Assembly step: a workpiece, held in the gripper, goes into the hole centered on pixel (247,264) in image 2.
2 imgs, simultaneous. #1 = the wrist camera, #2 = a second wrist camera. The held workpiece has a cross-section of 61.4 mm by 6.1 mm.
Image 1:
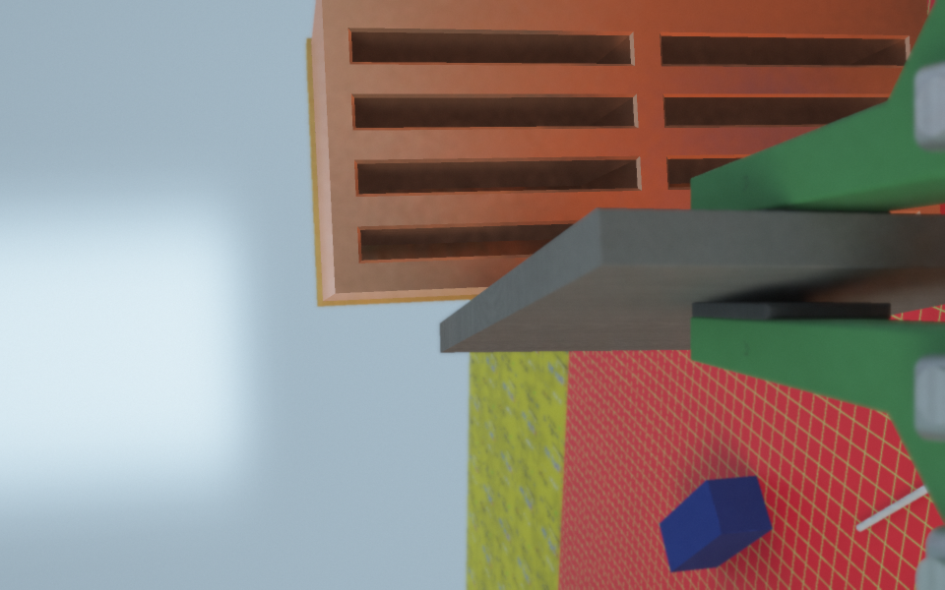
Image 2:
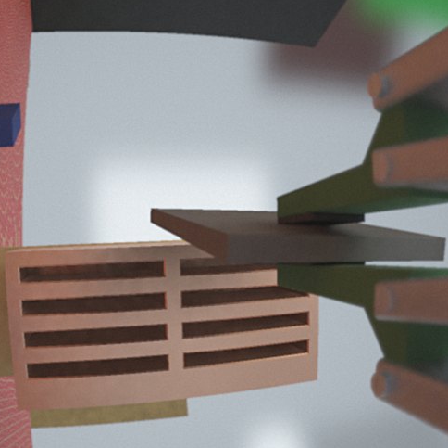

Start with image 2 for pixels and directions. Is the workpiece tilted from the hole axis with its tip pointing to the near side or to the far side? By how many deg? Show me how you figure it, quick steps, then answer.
If it were straight, the workpiece would be seen about 18° from end-on
It's seen about 18° from end-on
Its rear end leans 18 - 18 = 0°
=> 0°
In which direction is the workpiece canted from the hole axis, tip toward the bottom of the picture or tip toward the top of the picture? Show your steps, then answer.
Tip at [221, 216]
50 mm back along its center line: [268, 227]
If it were straight, that would be at [268, 210]
The difference has a component of 17.4 px toward the bottom of the picture
At about 3.08 px/mm, that's 17.4 / 3.08 = 5.6 mm
Its rear end leans asin(5.6 / 50) = 6° that way, so its tip points toward the top of the picture
=> up
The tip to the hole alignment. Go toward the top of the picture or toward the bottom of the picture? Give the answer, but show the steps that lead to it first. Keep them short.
Tip at [221, 216], hole at [247, 264]
Gap along the axis ≈ 7.0 mm
Pushed straight in, it lands at [216, 217]
Its miss has a component of 46.1 px toward the top of the picture
Scale that way ≈ 2.25 px/mm
Offset = 46.1 / 2.25 = 20.5 mm
=> down
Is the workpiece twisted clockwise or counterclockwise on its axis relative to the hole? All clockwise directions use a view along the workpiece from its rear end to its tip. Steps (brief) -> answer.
Across its tip, its midline runs from [220, 223] to [221, 209]
Matched to the hole, that would run from [221, 223] to [221, 209]
So it's rolled about 2° clockwise
=> clockwise
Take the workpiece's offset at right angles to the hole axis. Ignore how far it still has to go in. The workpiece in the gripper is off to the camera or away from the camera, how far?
To the camera, 15.5 mm.
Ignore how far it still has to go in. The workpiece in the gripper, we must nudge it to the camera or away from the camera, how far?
Away from the camera, 15.5 mm.
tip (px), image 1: [584, 336]
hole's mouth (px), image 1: [505, 240]
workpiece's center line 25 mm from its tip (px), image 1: [626, 322]
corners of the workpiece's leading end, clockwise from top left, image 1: [439, 323], [719, 321], [721, 349], [440, 353]
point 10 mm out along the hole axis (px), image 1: [517, 235]
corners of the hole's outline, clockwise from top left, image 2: [181, 260], [307, 254], [308, 267], [181, 274]
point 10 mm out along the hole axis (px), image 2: [256, 265]
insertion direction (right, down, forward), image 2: [-0.20, -0.03, 0.98]
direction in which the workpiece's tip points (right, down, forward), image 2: [-0.20, -0.15, 0.97]
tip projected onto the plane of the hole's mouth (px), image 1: [574, 336]
